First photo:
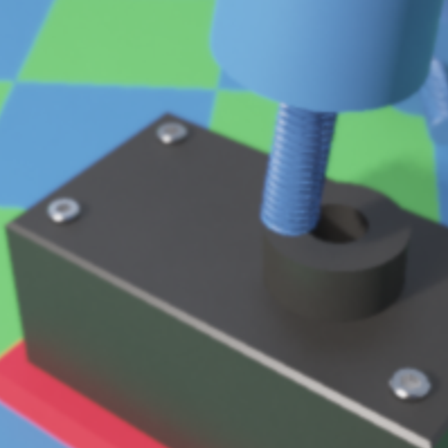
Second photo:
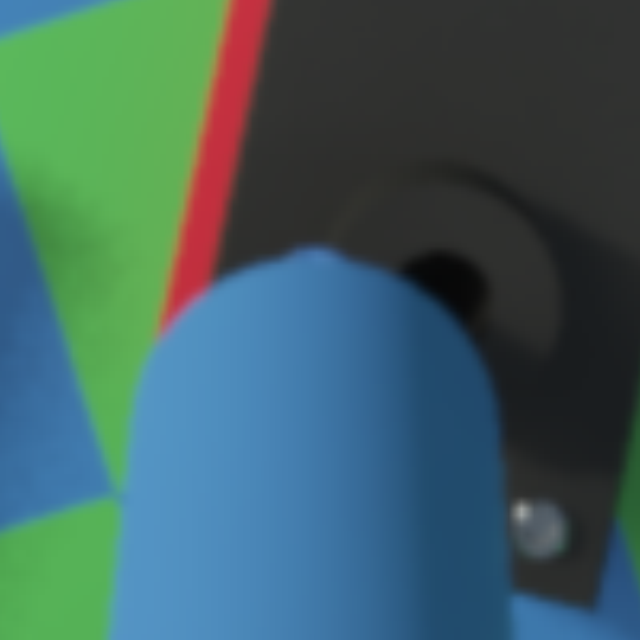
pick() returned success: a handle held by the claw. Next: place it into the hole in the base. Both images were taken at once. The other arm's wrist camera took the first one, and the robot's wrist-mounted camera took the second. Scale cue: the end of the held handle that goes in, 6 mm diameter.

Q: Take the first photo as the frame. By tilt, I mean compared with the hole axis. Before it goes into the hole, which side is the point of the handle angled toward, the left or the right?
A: It's angled toward the left.
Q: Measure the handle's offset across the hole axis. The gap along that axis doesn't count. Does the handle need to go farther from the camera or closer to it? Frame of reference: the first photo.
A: Farther from the camera, by 7.2 mm.
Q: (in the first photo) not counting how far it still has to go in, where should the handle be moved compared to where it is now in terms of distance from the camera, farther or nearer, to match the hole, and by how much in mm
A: farther, 7.2 mm
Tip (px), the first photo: (288, 217)
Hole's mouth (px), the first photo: (336, 223)
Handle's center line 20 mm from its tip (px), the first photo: (318, 55)
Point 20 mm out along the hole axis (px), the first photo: (346, 70)
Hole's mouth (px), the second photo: (440, 302)
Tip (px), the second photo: (316, 290)
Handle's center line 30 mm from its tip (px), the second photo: (313, 523)
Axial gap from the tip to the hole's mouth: 6.1 mm
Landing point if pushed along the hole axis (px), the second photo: (318, 265)
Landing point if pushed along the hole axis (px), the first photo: (287, 262)
